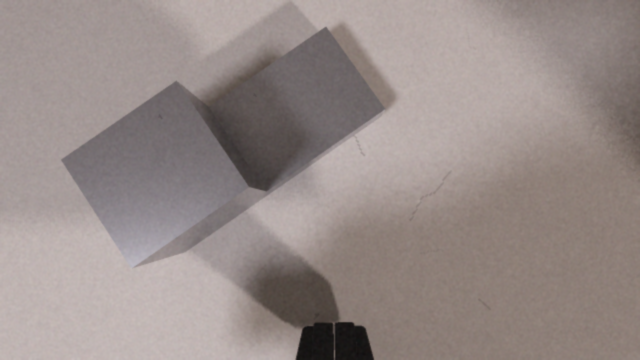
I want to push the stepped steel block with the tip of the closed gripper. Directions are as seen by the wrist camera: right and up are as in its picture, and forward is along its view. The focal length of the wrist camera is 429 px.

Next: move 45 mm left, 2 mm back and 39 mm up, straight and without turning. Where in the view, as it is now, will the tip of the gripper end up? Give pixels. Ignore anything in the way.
(182, 211)

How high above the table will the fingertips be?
14 mm

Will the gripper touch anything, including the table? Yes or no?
Yes

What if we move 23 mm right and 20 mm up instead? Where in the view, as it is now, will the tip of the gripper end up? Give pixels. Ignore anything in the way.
(411, 273)
